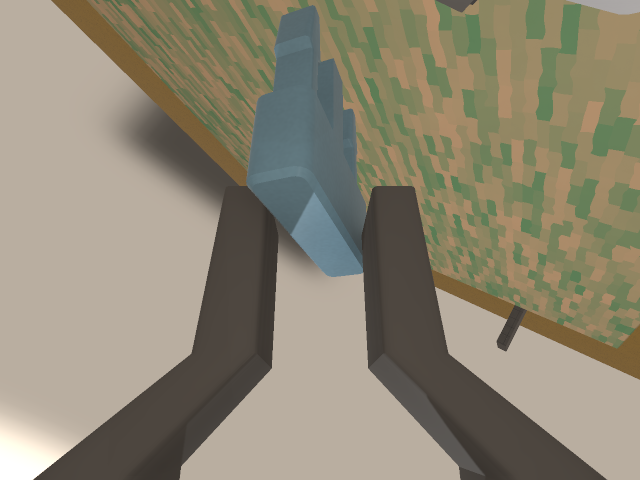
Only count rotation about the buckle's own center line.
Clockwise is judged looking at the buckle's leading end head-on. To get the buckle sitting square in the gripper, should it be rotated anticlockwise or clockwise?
Anticlockwise
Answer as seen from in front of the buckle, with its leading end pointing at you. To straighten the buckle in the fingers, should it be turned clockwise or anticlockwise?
Anticlockwise
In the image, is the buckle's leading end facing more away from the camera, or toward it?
Away
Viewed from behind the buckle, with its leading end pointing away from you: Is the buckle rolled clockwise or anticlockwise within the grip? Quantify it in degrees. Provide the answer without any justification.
Anticlockwise, 20°
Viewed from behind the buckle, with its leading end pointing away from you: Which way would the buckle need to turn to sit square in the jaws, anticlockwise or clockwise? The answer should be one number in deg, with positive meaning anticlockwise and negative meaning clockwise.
-20
